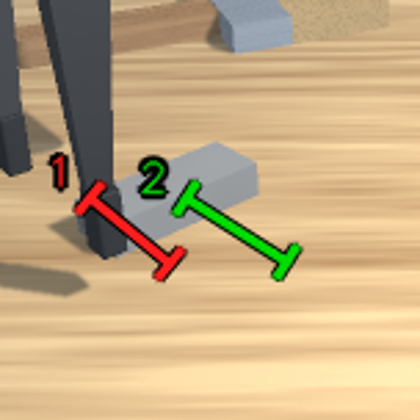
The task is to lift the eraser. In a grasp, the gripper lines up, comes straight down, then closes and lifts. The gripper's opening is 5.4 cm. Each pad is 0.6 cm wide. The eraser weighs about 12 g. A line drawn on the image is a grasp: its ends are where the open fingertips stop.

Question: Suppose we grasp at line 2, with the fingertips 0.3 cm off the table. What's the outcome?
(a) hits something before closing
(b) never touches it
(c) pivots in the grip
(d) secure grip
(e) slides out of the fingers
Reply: a
